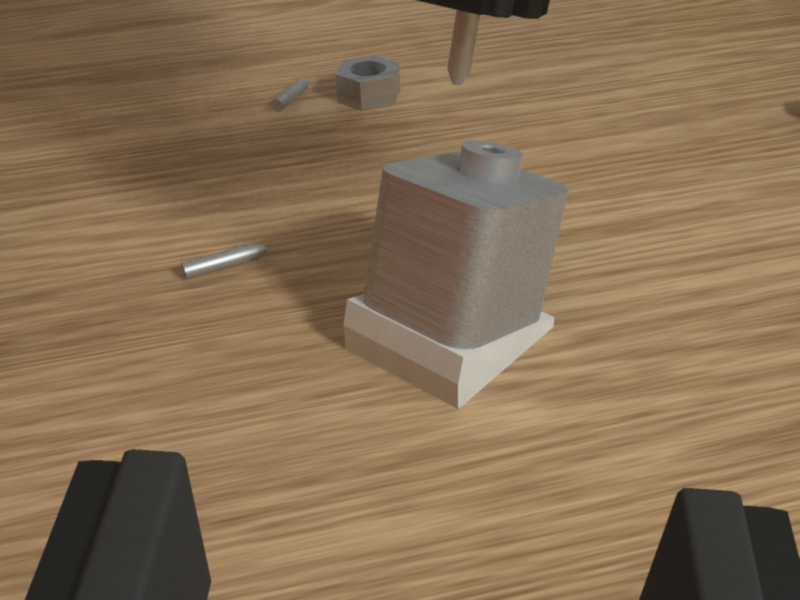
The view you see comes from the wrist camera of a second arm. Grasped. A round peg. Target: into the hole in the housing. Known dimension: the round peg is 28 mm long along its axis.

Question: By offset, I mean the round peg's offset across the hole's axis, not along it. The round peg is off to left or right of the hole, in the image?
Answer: Left
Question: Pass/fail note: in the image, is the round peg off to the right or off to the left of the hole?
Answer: Off to the left
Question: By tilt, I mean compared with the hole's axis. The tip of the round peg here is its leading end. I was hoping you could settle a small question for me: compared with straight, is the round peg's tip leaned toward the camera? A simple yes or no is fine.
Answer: No
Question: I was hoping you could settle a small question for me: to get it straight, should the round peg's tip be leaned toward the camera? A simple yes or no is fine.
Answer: Yes
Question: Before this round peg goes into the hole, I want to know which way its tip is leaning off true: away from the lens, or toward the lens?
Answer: Away from the lens
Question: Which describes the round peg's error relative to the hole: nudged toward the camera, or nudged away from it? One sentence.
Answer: It's nudged toward the camera.
